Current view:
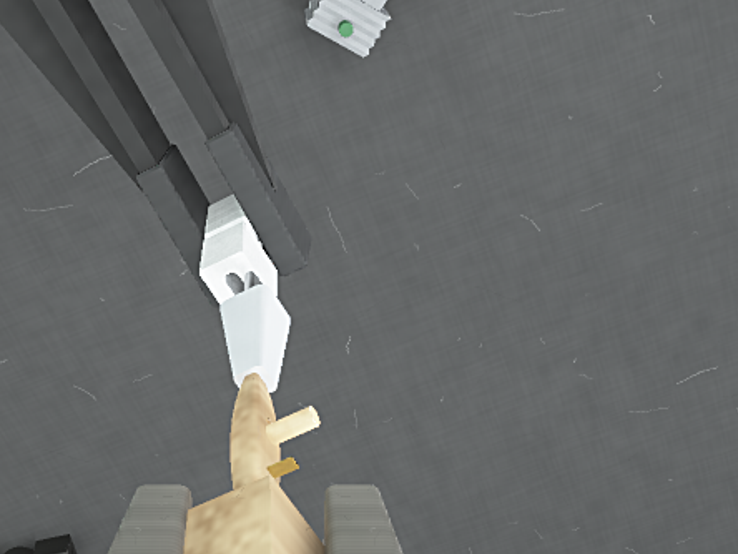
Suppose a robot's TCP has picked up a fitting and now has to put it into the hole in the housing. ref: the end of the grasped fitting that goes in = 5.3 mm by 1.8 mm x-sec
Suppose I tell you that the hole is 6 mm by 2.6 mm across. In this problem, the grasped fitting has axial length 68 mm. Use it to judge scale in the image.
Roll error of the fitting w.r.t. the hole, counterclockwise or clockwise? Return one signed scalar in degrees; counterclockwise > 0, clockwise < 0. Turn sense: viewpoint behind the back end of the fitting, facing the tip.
0

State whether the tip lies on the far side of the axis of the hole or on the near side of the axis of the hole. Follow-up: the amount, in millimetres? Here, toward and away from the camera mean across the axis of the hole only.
near side, 1.8 mm

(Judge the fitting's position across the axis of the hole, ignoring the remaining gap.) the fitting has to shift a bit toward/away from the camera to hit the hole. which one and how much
away, 1.8 mm

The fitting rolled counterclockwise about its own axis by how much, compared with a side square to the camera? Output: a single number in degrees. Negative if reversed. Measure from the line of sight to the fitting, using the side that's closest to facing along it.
+30

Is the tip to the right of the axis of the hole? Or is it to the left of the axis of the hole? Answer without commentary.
right

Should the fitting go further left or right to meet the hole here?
left

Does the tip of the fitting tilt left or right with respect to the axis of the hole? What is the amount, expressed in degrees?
left, 2°

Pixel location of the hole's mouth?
[238, 288]

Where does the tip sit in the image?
[255, 282]

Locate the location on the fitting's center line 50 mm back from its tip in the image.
[255, 503]

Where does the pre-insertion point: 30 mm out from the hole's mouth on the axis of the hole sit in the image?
[229, 403]

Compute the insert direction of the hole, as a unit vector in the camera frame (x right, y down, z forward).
[0.00, -0.51, 0.86]

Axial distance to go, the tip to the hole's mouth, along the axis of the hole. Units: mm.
0.9 mm

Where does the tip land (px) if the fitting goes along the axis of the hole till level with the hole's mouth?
[255, 279]

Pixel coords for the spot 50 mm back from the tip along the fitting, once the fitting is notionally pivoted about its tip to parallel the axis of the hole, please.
[244, 500]

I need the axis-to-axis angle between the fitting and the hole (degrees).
2°
